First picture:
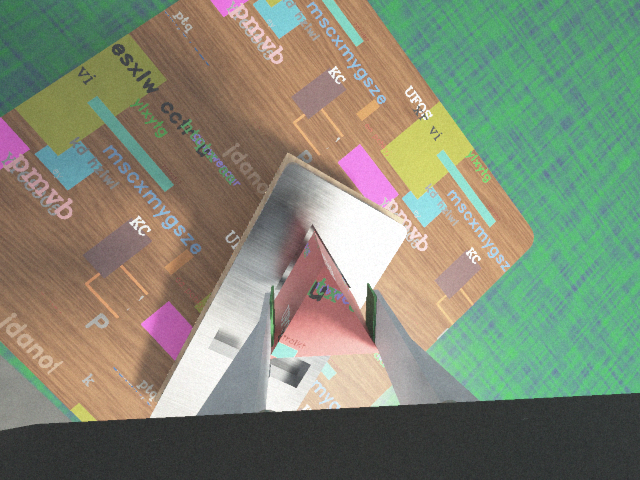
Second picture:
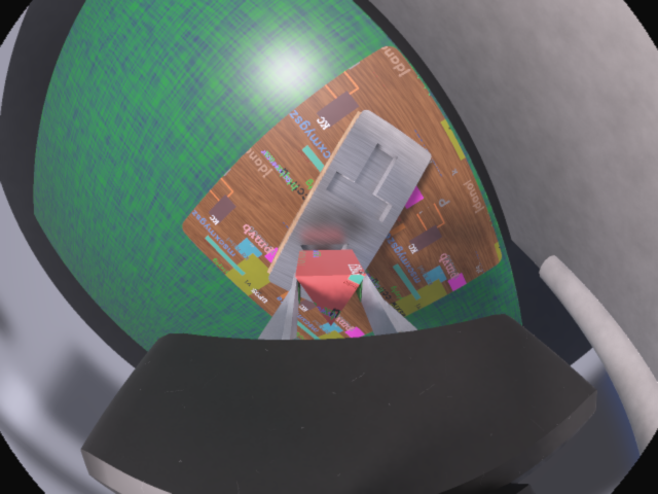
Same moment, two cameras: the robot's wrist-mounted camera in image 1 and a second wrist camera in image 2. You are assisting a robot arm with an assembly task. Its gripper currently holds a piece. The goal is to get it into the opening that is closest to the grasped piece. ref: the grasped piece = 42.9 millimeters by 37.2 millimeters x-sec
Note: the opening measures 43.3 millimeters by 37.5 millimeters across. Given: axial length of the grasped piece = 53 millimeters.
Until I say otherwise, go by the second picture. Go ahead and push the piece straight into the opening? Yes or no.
Yes. It's lined up and straight, so slide it straight in.
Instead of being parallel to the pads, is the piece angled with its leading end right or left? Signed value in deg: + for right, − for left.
1
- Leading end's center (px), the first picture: (314,277)
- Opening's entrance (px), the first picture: (312,267)
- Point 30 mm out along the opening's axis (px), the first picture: (316,287)
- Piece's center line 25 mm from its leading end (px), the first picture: (318,297)
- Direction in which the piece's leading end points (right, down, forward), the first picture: [-0.09, -0.25, 0.96]
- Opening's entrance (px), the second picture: (324,258)
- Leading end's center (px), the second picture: (325,264)
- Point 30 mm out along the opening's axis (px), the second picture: (327,270)
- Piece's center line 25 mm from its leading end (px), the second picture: (327,276)
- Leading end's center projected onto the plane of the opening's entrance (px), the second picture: (324,258)
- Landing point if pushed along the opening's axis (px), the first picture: (312,267)
